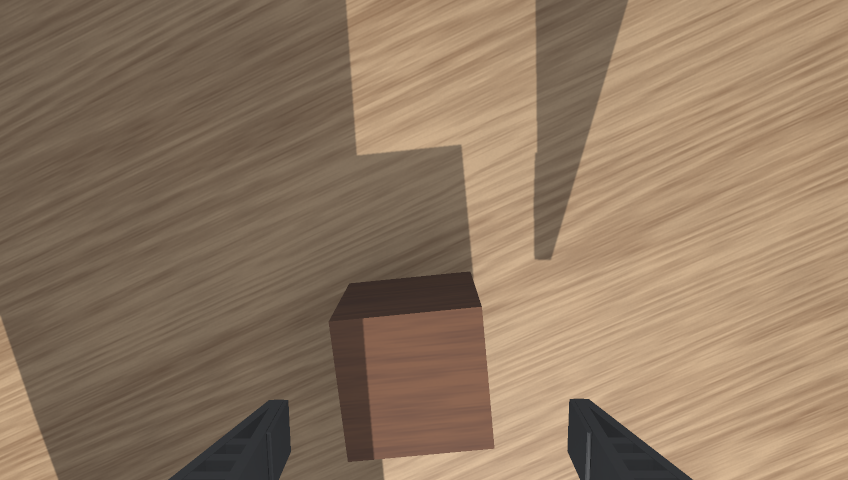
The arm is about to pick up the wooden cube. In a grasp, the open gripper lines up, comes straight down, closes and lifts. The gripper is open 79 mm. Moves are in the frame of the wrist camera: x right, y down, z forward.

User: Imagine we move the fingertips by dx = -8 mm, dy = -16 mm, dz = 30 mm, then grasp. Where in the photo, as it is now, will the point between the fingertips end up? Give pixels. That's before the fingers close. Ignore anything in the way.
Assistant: [404, 349]

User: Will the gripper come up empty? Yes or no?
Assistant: No

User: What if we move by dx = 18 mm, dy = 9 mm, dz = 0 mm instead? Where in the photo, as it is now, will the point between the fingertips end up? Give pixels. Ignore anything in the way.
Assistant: [492, 458]

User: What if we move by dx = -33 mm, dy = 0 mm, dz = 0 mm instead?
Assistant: [312, 425]

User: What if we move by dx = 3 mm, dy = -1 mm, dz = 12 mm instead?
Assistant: [439, 409]

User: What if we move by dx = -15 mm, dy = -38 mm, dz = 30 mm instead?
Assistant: [382, 282]

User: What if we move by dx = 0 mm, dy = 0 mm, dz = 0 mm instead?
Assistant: [428, 426]
